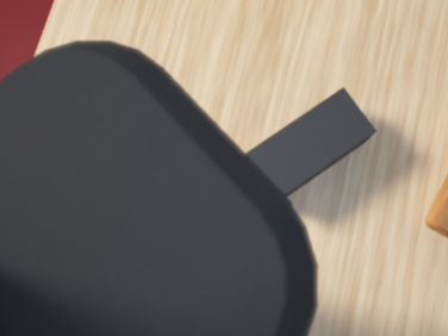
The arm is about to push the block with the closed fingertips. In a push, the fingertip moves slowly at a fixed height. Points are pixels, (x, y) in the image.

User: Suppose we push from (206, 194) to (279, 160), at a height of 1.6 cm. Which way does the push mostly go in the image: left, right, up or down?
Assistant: right

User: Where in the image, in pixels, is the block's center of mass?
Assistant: (307, 148)

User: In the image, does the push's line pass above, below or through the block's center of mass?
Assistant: Through it

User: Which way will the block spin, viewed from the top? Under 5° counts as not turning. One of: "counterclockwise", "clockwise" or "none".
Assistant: none
